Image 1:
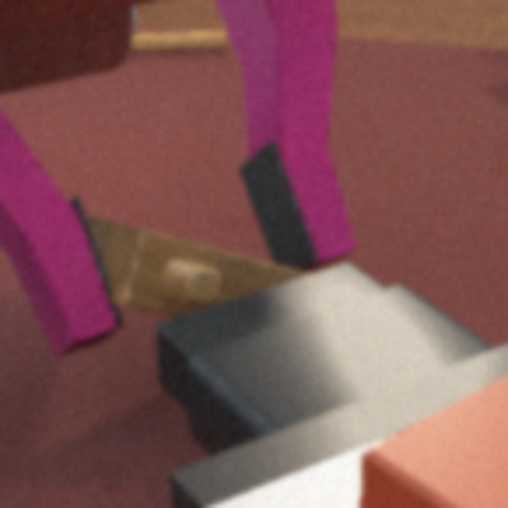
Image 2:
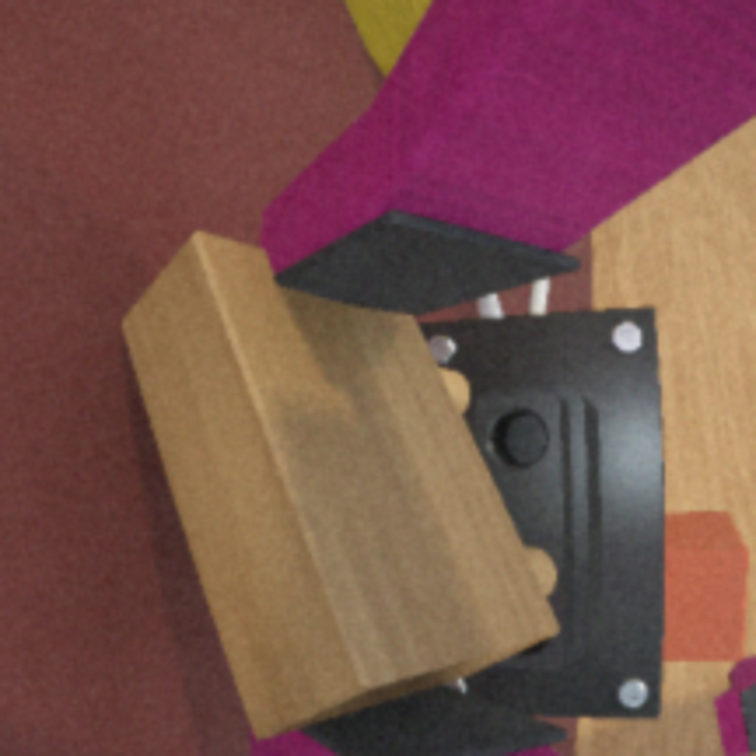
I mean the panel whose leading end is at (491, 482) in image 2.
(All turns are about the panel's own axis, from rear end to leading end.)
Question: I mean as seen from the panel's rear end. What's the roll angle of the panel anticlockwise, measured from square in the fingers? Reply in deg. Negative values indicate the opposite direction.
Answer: 30

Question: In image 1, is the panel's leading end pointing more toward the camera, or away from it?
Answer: toward

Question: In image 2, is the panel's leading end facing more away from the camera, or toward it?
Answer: away

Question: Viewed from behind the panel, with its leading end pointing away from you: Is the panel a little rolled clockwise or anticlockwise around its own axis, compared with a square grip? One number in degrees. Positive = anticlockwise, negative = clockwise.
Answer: 30
